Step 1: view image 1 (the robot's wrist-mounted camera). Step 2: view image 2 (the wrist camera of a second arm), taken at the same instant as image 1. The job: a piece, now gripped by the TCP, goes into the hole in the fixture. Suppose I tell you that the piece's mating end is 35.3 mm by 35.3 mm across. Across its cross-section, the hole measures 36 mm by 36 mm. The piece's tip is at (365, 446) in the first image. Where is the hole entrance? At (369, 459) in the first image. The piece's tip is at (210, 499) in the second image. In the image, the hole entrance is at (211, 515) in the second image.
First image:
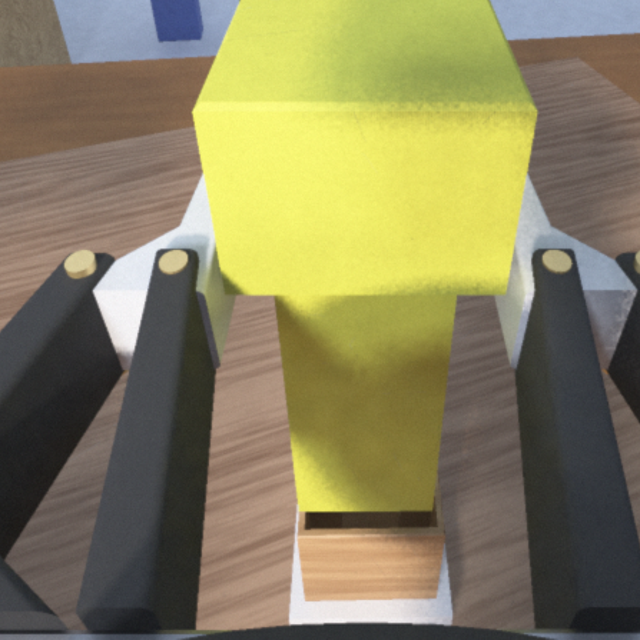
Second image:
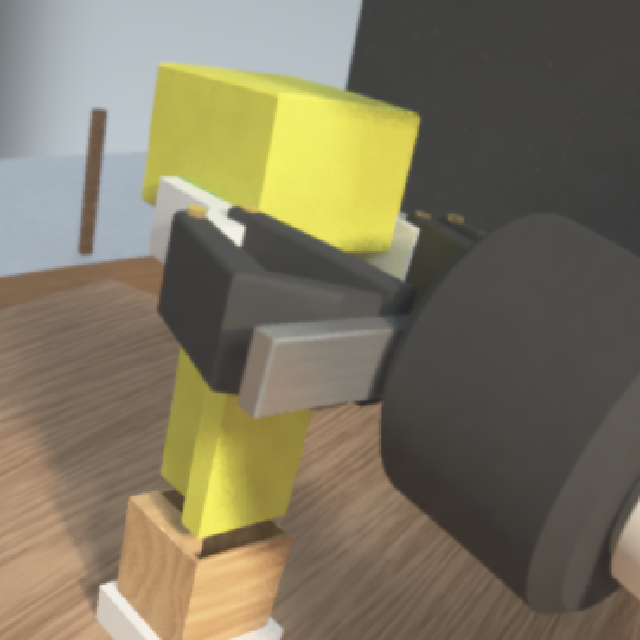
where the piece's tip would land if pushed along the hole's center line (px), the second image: (207, 515)
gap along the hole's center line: 6.2 mm
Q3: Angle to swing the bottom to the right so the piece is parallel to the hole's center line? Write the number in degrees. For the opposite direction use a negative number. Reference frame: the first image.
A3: 0
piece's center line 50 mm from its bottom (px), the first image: (365, 335)
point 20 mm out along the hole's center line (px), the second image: (221, 464)
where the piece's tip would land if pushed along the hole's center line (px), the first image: (365, 457)
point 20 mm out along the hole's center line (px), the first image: (370, 420)
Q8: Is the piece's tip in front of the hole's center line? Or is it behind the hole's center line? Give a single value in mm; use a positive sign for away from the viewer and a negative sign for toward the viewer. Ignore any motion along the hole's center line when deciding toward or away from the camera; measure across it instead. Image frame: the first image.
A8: 0.6
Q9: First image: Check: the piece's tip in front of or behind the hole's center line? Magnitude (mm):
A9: behind, 0.6 mm
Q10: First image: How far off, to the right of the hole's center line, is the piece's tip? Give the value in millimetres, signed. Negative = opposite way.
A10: -1.2
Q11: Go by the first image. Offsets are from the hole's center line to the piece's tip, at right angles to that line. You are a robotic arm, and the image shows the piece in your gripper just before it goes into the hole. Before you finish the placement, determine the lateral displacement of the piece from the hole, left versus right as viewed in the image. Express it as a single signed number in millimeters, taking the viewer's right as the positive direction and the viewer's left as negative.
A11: -1.2 mm
